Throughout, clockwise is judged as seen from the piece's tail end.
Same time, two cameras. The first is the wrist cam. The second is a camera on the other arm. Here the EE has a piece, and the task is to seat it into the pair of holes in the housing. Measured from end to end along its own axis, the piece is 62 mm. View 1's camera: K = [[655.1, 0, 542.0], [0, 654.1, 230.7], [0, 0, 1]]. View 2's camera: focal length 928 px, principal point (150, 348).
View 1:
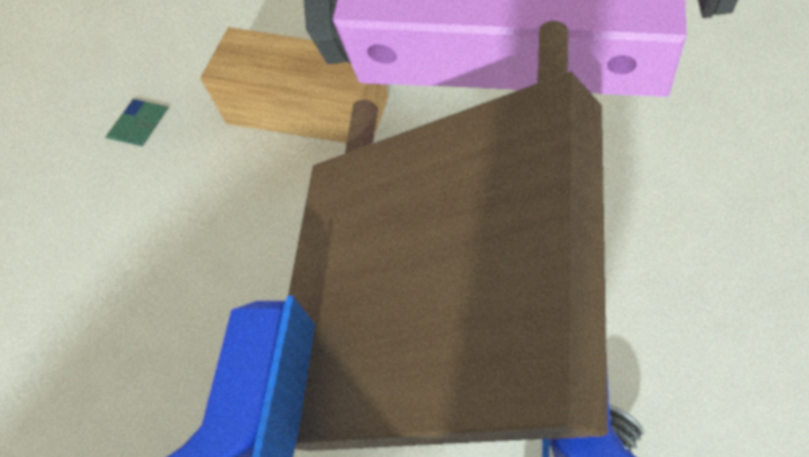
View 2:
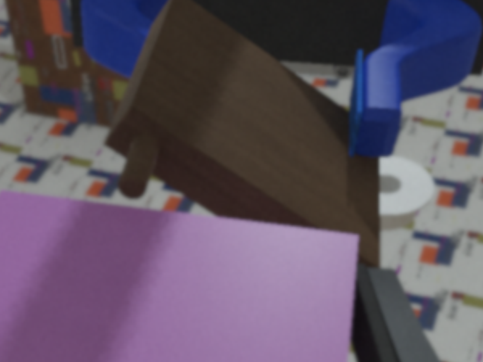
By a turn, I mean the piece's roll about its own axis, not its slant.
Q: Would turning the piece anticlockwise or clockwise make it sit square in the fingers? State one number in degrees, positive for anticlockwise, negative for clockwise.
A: -32
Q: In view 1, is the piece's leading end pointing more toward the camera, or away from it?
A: away
